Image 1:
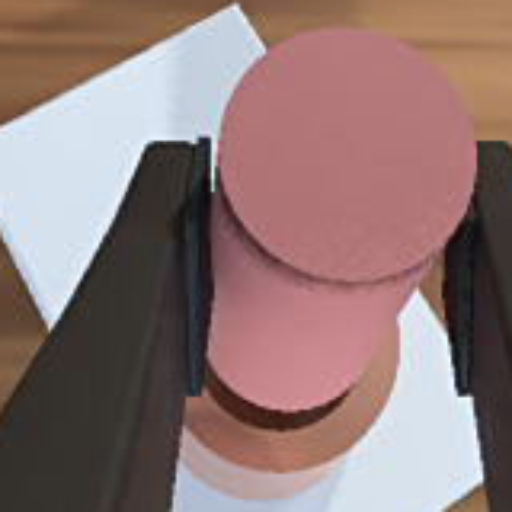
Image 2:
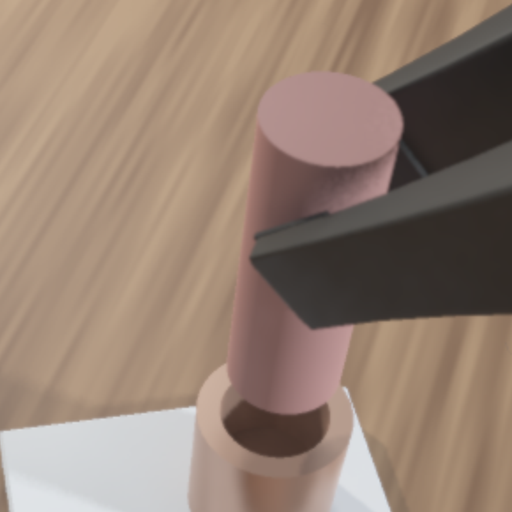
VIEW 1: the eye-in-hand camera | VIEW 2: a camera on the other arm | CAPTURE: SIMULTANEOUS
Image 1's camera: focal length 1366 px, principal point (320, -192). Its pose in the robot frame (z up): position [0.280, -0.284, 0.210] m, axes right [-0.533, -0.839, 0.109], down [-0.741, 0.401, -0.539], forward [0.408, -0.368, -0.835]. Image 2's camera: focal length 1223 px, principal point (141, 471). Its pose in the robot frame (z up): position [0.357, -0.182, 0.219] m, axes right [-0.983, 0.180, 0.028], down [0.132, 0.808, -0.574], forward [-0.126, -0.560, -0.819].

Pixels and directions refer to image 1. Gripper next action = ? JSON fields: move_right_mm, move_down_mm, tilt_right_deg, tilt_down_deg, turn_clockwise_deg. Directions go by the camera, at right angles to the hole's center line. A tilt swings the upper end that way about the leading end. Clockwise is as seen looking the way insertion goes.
{"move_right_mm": 0.0, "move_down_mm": 0.0, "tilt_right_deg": 0, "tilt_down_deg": 0, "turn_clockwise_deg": 0}
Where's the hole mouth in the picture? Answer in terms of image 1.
(279, 337)
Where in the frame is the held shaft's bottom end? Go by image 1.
(289, 313)
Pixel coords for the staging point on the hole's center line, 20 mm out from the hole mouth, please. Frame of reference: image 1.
(294, 297)
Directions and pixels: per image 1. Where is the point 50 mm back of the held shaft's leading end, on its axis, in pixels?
(340, 170)
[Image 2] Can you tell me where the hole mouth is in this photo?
(275, 412)
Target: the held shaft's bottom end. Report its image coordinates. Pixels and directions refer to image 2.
(283, 368)
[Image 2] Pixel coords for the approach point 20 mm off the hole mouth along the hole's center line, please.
(288, 342)
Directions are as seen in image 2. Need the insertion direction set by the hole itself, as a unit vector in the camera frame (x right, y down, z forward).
[-0.03, 0.57, 0.82]
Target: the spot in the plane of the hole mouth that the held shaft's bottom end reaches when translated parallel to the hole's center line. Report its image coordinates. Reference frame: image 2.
(275, 412)
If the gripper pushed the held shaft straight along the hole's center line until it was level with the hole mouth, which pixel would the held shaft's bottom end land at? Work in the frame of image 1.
(279, 337)
